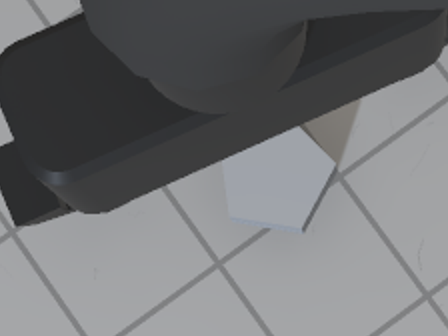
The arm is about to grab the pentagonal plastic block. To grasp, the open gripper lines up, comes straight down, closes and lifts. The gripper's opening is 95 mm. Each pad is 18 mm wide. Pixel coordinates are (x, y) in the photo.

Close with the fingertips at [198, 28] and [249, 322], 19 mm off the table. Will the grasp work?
No.
